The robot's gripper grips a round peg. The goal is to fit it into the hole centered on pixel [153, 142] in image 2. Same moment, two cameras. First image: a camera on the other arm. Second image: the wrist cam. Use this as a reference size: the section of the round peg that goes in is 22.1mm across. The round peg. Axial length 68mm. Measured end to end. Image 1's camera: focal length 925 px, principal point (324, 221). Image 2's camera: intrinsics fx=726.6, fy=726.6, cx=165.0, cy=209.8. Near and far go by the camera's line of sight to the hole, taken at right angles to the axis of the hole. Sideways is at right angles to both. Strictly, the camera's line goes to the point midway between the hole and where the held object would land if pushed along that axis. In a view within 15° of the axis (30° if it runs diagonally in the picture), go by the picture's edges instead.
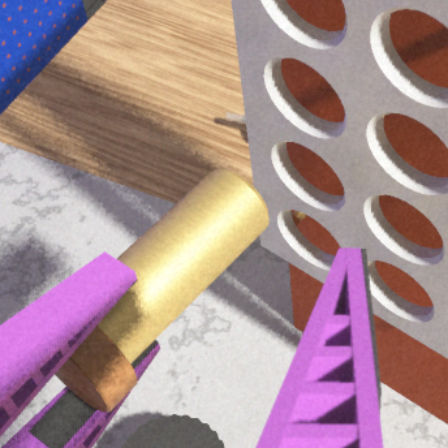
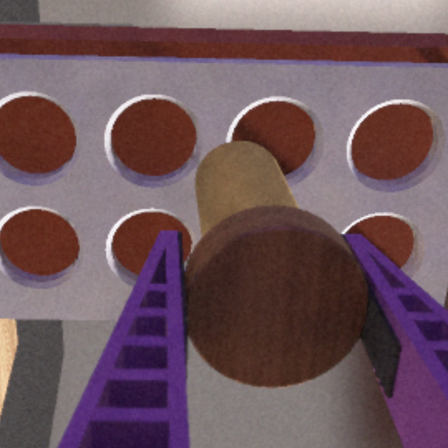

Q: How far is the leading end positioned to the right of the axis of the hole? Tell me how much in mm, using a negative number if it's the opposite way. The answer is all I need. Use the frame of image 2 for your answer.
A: +21.6
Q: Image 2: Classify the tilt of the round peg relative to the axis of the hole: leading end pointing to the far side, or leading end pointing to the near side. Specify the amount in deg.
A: 2° to the far side
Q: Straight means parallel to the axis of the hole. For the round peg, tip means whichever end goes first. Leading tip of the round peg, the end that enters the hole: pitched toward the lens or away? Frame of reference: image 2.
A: Away
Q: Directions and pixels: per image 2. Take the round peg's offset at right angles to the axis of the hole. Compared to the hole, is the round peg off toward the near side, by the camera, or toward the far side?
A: Toward the far side, 2.9 mm.
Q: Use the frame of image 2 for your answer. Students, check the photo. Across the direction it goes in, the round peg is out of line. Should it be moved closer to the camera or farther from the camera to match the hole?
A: Closer
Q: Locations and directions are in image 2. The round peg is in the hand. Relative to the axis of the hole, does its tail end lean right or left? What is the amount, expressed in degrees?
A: 0°
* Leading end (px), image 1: (242, 195)
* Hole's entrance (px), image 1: (307, 176)
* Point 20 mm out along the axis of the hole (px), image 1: (268, 219)
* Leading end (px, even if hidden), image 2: (237, 180)
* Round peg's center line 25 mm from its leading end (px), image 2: (248, 216)
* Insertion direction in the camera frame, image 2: [-0.01, -0.41, 0.91]
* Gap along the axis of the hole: 29.4 mm
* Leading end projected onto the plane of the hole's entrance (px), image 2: (227, 142)
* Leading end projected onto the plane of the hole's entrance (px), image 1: (305, 130)
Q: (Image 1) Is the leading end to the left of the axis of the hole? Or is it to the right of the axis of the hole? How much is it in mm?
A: 10.2 mm left
